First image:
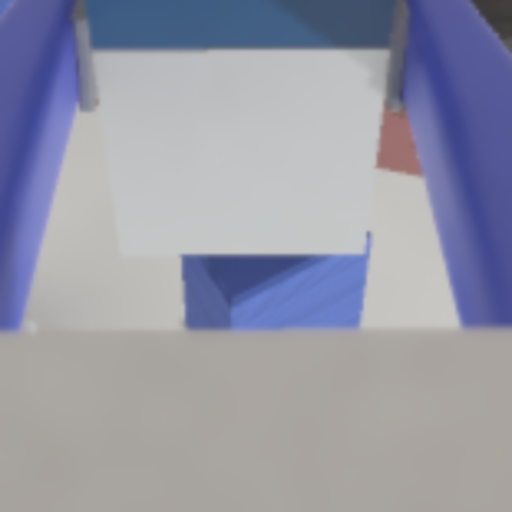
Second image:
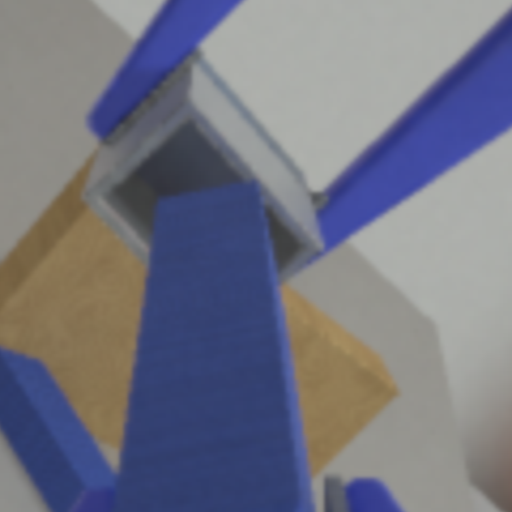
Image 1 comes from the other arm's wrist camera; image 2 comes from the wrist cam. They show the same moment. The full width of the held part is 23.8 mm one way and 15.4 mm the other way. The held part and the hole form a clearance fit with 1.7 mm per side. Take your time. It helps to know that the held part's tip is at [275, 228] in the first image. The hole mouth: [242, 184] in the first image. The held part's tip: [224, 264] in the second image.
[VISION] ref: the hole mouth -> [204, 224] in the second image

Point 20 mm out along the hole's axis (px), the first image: [243, 266]
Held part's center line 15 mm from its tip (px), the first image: [273, 285]
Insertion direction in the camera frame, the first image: [0.00, -0.73, -0.68]
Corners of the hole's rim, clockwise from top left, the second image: [102, 199], [189, 118], [303, 247], [217, 322]
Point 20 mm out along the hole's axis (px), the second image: [203, 257]
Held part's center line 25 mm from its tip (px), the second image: [225, 312]
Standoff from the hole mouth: 10.6 mm
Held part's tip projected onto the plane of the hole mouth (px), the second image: [223, 246]
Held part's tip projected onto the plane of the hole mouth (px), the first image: [276, 183]

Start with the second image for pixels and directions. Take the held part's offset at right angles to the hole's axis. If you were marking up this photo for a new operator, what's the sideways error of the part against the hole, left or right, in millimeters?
Right, 3.1 mm

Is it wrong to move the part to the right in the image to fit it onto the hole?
Yes

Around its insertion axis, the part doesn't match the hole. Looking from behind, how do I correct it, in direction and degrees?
Counter-clockwise by 30°

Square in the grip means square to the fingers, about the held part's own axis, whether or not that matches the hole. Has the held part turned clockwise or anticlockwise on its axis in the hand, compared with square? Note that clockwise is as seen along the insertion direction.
Anticlockwise

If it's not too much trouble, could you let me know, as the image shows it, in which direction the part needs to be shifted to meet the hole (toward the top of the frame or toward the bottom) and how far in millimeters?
Toward the top of the frame, 3.6 mm

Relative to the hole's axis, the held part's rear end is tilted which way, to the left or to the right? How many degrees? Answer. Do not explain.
0°
